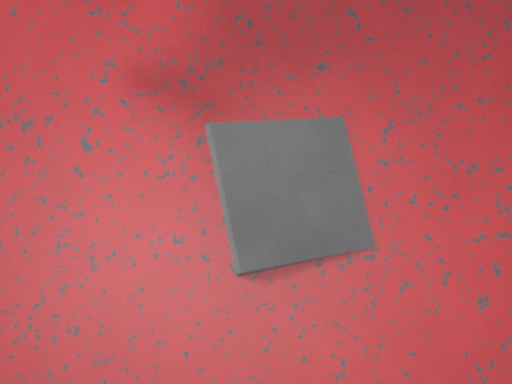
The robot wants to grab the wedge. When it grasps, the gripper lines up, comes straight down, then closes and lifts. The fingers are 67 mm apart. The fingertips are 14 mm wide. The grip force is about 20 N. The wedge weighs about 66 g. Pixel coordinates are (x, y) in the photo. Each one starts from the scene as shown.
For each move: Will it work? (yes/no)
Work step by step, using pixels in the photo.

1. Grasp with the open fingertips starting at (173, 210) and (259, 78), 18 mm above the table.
Way in: clear.
The fingers overlap it by 18 mm from their tips.
They meet a corner or a slope.
That's too steep for friction to hold.
Answer: no

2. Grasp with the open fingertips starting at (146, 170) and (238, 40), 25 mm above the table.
Way in: clear.
Between the pads: nothing. They close 4 mm to the side of it.
Answer: no
